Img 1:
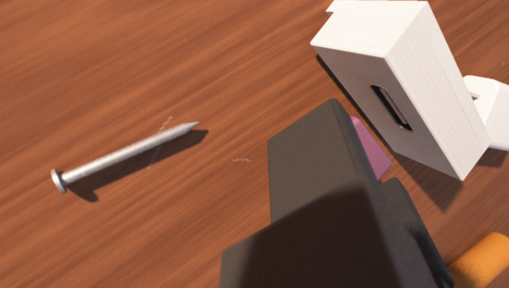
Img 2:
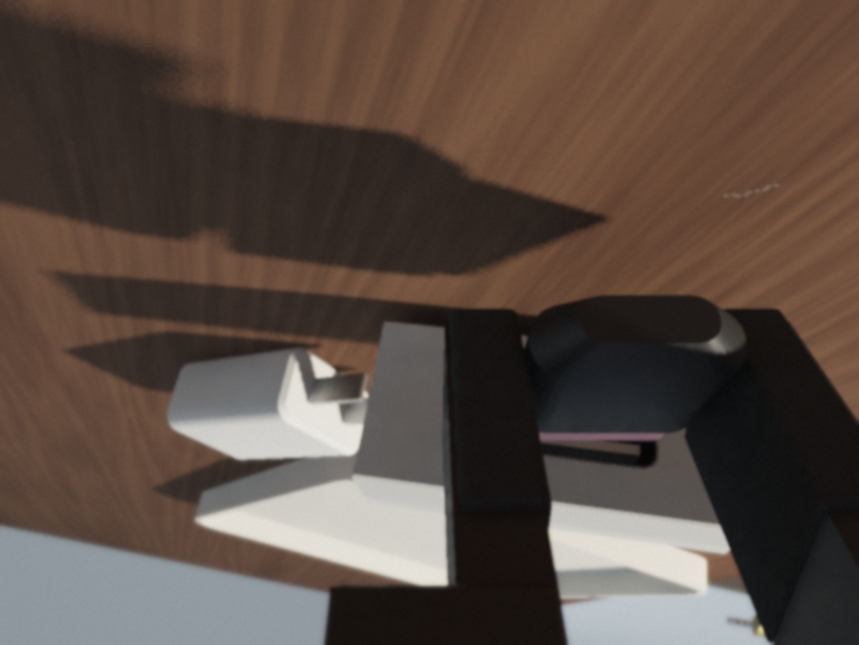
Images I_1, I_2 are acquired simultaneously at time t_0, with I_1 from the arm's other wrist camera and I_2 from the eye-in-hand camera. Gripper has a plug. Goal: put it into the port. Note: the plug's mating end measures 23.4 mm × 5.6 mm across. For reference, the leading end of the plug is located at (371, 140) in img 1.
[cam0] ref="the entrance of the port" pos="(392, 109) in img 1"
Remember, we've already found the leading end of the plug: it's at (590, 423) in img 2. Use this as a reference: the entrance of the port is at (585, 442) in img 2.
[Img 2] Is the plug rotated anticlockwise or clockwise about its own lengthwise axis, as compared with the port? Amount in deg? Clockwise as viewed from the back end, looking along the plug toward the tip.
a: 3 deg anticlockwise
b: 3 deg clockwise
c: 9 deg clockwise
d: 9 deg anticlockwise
d
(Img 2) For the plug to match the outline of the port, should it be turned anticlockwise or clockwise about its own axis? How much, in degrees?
clockwise, 9 deg
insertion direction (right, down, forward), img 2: [0.10, 0.45, 0.89]
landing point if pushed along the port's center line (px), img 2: (583, 447)
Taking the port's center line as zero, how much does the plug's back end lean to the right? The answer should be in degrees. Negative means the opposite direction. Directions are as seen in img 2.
5
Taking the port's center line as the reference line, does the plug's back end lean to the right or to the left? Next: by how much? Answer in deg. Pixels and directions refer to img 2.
right, 5 deg
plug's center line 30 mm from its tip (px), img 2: (635, 344)
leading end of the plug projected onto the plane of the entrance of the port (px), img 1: (394, 110)
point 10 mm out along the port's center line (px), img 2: (590, 422)
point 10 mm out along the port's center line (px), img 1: (373, 133)
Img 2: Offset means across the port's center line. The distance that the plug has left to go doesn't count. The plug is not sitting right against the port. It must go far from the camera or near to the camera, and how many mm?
Far from the camera, by 1.1 mm.
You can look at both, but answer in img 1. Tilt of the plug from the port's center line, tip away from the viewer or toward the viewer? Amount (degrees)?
away, 4 deg
